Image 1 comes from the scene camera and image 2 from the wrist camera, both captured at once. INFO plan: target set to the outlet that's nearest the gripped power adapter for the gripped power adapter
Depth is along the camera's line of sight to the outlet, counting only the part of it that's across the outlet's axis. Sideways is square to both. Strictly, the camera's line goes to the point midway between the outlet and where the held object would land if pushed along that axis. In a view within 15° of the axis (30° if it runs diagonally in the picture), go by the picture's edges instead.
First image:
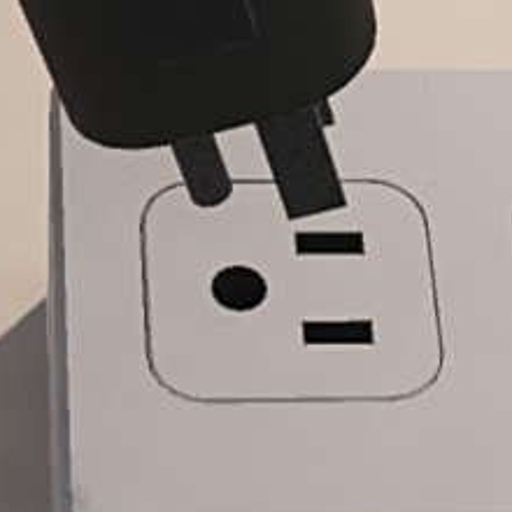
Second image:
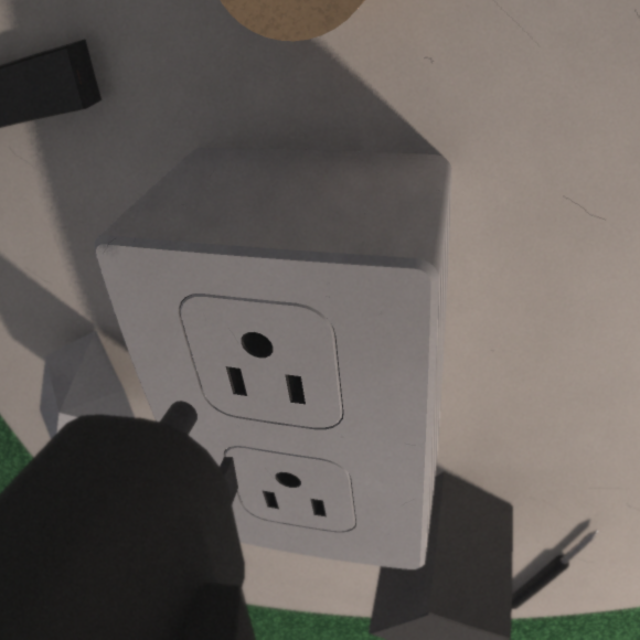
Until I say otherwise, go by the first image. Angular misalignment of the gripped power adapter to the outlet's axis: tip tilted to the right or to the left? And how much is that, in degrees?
20° right
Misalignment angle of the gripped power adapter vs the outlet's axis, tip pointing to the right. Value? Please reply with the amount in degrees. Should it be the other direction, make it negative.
20
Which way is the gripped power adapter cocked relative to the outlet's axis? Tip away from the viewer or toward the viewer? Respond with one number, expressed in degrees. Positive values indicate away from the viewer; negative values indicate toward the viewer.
-5
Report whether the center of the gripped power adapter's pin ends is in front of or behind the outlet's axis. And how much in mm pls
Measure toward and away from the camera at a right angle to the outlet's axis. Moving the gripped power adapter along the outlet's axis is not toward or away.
4.5 mm in front
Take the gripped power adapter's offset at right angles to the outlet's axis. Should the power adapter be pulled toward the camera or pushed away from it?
pushed
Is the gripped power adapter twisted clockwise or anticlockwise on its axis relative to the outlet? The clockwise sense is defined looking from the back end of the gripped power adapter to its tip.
anticlockwise
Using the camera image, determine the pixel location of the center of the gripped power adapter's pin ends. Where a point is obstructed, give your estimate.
[265, 181]
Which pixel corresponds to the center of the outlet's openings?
[289, 287]
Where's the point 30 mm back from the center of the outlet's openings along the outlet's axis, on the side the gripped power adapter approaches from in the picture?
[314, 123]
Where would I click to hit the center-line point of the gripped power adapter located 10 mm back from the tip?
[242, 115]
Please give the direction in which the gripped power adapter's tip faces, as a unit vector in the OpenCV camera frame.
[0.29, 0.61, 0.74]
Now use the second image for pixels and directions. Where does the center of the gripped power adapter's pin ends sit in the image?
[190, 443]
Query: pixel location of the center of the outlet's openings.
[261, 367]
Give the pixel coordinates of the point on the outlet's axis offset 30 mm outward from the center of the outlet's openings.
[206, 489]
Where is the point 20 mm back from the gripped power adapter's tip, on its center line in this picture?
[148, 519]
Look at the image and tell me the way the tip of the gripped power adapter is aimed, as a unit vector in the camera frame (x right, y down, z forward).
[-0.01, -0.18, 0.98]
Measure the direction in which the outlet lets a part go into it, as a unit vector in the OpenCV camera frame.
[0.13, -0.48, 0.87]
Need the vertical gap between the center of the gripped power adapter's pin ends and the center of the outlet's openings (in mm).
24.8
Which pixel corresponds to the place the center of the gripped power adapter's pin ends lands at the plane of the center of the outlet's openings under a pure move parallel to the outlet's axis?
[240, 346]
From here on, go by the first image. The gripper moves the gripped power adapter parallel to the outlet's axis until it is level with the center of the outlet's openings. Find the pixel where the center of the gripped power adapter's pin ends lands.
[248, 314]
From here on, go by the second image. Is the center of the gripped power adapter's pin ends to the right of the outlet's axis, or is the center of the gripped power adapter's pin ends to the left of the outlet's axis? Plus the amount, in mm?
5.6 mm left
